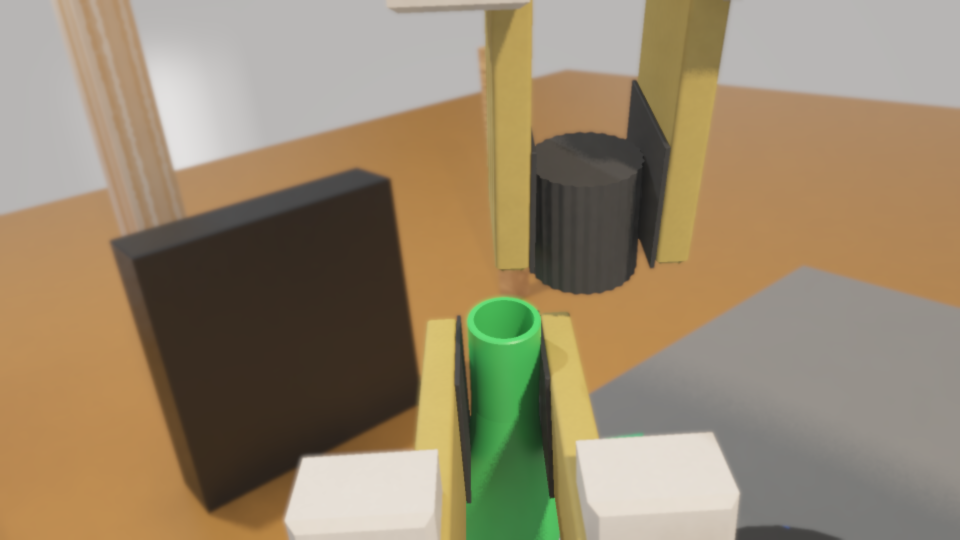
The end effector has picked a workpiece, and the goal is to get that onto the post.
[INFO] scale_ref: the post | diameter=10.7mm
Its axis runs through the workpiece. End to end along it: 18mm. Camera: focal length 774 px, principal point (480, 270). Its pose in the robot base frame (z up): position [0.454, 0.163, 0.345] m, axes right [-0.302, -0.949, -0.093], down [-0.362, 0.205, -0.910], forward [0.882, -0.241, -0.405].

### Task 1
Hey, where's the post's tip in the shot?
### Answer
(504, 318)

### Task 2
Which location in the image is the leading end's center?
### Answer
(582, 262)

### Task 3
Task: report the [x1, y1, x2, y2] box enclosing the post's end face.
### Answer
[467, 296, 540, 343]

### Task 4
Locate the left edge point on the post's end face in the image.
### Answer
(467, 317)

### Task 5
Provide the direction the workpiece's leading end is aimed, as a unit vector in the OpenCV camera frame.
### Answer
[0.06, 0.81, 0.59]

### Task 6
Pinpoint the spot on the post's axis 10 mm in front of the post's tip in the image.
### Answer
(503, 262)

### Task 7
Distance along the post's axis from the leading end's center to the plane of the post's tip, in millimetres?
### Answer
2 mm

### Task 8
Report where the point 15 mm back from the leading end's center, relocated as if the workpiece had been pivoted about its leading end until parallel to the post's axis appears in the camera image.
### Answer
(587, 176)

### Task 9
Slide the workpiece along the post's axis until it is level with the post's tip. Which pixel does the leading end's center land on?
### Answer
(581, 271)

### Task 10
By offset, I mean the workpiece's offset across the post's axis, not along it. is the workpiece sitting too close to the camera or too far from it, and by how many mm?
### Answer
too far from the camera, 12 mm

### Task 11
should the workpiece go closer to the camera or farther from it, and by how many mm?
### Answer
closer to the camera, 12 mm

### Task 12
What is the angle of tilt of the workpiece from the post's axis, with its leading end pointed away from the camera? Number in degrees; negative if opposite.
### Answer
0

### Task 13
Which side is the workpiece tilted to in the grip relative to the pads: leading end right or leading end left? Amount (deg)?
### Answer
Right, 2°

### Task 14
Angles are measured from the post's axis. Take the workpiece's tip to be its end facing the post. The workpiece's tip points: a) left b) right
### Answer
b

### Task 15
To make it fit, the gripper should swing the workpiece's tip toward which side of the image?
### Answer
Left

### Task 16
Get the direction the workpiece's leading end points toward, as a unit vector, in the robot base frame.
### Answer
[0.21, -0.03, -0.98]

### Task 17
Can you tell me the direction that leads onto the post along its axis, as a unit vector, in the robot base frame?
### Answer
[0.22, 0.00, -0.98]

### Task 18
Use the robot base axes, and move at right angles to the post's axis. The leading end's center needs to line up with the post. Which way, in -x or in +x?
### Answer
-x

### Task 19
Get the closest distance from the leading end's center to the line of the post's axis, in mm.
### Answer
17 mm
